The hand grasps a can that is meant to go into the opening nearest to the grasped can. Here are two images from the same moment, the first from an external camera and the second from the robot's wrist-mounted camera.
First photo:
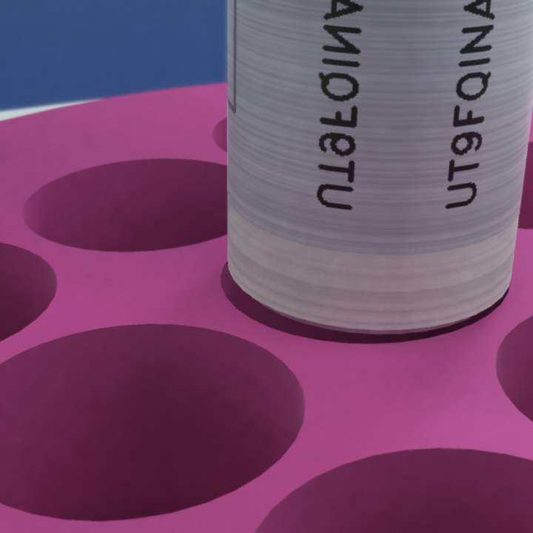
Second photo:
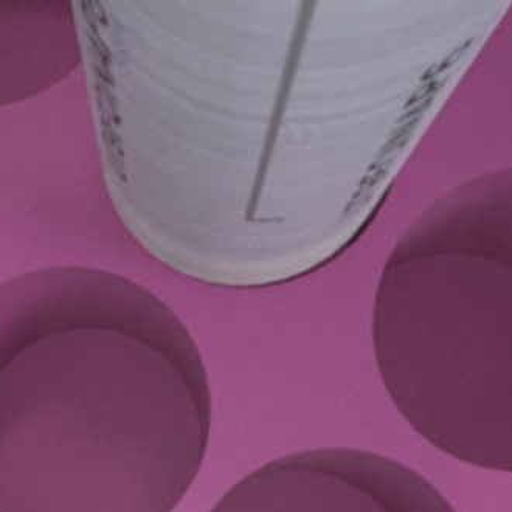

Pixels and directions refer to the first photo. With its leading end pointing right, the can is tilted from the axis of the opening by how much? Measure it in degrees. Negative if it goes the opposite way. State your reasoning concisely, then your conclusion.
Leading end at (367, 269)
50 mm back along its center line: (382, 33)
If it were straight, that would be at (370, 32)
The difference has a component of 12.1 px right
At about 5.29 px/mm, that's 12.1 / 5.29 = 2.3 mm
Its tail end leans asin(2.3 / 50) = 3° that way, so its leading end points left
Answer: -3

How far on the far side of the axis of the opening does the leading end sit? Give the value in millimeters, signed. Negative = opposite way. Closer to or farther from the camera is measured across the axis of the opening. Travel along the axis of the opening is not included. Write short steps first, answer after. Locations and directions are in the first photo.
The first photo: leading end at (367, 269), opening at (363, 273)
The second photo: leading end at (244, 137), opening at (250, 136)
Let g be the gap along the axis, d the offset away from the first photo's camera, and s the offset to the right in the first photo
s ≈ 0.8 mm
In the first photo it looks 0.7 mm out along the axis: 0.9 g + 0.44 d = 0.7
In the second photo it looks -1.1 mm across the axis (right is positive): 0.97 d + 0.24 s = -1.1
Solving: g = 1.4 mm, d = -1.3 mm
Answer: -1.3
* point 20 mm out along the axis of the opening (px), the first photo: (364, 184)
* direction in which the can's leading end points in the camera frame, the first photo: [-0.01, 0.90, 0.44]
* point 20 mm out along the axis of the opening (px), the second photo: (262, 78)
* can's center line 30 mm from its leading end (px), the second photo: (262, 51)
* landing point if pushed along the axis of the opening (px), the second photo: (244, 140)
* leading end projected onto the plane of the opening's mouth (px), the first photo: (367, 275)

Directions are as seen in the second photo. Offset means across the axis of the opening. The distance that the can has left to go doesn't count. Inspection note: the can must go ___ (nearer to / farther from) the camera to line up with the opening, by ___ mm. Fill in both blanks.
Farther from, 1.1 mm

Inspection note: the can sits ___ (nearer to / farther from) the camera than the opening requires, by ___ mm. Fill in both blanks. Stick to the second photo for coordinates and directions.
Nearer to, 1.1 mm

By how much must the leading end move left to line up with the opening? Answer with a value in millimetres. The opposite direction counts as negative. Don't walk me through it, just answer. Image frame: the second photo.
-1.1

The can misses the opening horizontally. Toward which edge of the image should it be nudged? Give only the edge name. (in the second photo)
right
